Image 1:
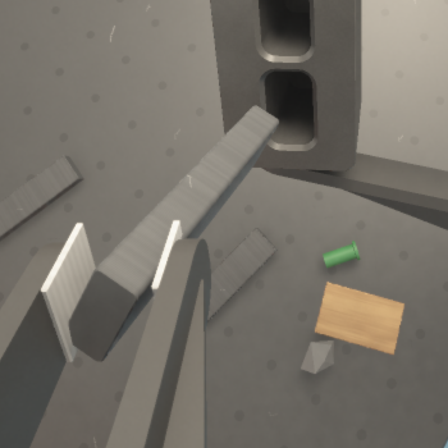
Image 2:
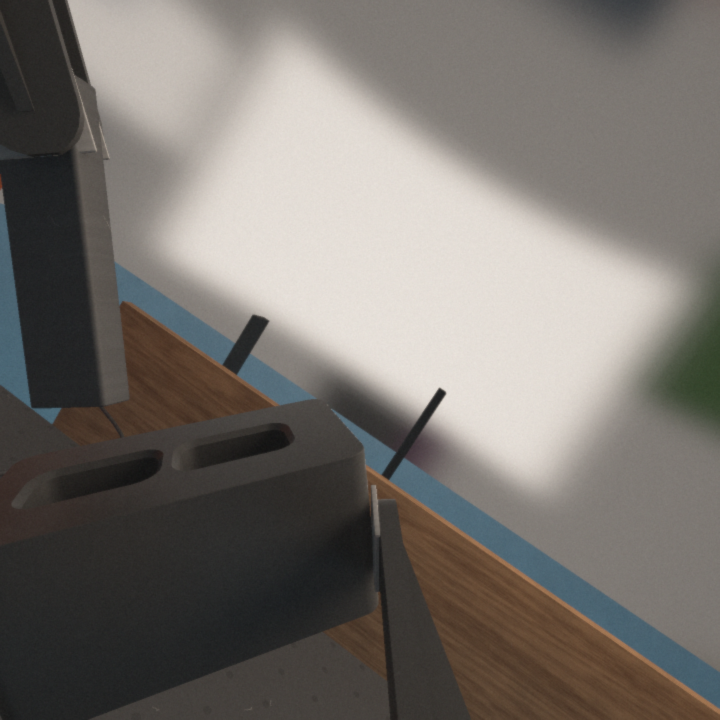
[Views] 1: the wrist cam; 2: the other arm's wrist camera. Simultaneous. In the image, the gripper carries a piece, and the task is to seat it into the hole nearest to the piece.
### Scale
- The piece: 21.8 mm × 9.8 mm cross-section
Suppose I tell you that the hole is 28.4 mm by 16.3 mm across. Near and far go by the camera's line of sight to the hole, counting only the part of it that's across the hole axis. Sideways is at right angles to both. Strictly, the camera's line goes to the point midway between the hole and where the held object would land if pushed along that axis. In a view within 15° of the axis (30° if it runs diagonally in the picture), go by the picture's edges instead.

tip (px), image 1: (252, 137)
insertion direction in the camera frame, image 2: [0.09, 0.96, 0.26]
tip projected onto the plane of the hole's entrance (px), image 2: (97, 461)
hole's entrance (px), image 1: (288, 111)
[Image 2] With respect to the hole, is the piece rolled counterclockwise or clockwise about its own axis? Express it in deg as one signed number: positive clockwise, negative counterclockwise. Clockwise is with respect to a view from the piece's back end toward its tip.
30.3
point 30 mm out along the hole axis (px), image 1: (271, 161)
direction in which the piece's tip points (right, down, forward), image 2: [0.06, 0.99, 0.09]
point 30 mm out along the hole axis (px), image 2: (61, 358)
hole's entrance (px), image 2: (93, 475)
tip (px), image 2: (81, 404)
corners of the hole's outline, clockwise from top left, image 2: (38, 475), (158, 449), (153, 476), (13, 509)
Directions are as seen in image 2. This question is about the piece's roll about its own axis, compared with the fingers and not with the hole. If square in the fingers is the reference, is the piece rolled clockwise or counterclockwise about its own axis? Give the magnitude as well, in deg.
clockwise, 31.4 degrees
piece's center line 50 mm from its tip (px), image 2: (57, 202)
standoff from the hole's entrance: 16 mm
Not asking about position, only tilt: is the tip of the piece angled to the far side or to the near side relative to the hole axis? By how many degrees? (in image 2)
near side, 7.3 degrees
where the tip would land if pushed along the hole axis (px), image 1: (263, 112)
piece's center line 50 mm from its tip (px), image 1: (171, 232)
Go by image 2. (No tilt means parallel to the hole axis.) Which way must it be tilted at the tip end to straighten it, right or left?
right
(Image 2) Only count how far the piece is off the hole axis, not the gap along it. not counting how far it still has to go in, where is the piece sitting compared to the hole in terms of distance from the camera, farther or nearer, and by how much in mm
farther, 9 mm
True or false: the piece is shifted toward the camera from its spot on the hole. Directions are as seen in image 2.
False
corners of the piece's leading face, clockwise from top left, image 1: (254, 103), (281, 120), (250, 170), (225, 154)
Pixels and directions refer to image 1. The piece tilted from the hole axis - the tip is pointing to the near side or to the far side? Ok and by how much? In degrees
far side, 1.3 degrees
